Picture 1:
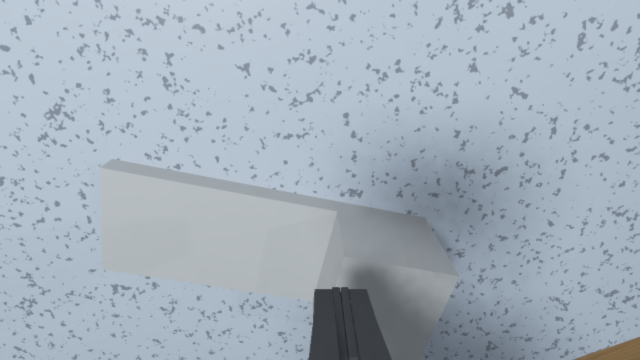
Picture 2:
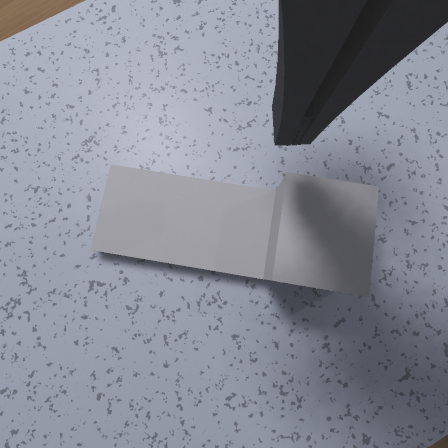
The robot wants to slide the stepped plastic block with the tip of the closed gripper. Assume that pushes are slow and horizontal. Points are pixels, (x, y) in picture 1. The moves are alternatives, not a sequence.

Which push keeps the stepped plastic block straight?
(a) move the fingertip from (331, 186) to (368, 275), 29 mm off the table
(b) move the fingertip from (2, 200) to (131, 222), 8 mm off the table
(b)
